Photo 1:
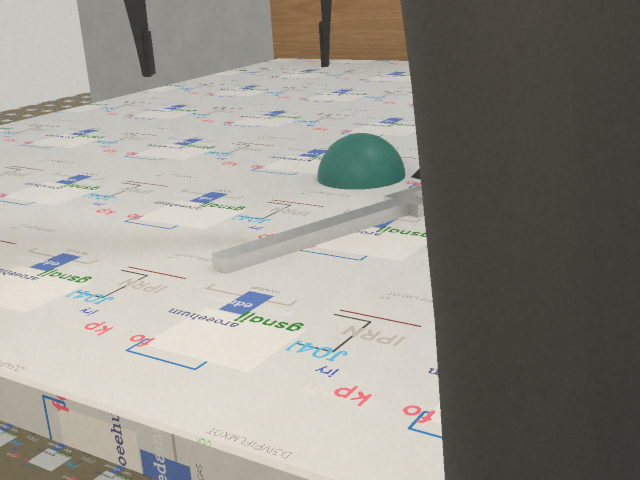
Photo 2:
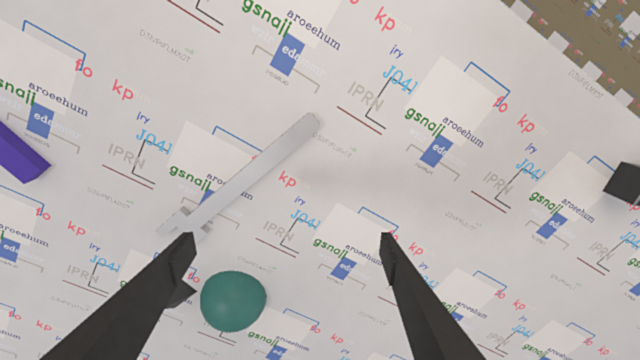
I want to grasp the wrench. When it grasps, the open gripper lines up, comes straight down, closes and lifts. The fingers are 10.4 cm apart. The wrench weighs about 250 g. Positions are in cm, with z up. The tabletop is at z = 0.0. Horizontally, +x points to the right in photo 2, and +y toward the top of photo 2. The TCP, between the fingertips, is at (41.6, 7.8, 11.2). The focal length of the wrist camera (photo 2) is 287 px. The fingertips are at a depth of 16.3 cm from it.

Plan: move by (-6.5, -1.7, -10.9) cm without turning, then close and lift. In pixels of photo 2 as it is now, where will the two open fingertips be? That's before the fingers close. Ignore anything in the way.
(172, 189) and (284, 189)

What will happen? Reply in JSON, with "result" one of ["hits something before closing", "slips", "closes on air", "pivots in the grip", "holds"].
{"result": "holds"}

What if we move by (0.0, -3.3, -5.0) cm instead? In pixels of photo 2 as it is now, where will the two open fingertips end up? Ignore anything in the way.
(227, 240) and (362, 240)

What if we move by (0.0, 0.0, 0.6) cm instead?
(191, 249) and (382, 249)
